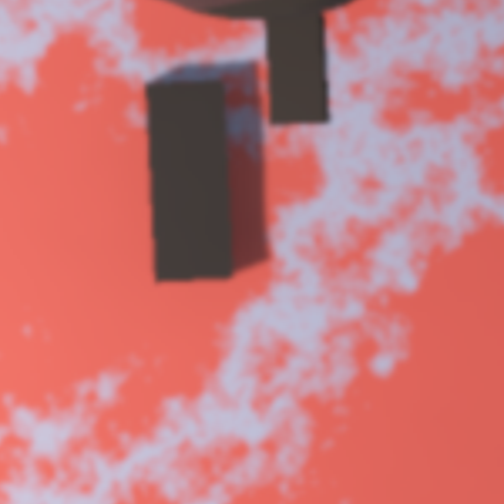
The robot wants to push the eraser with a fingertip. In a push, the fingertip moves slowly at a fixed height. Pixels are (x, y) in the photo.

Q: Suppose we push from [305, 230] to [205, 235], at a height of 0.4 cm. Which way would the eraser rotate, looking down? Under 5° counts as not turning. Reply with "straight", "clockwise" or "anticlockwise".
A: clockwise

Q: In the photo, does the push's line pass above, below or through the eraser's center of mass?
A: Below it
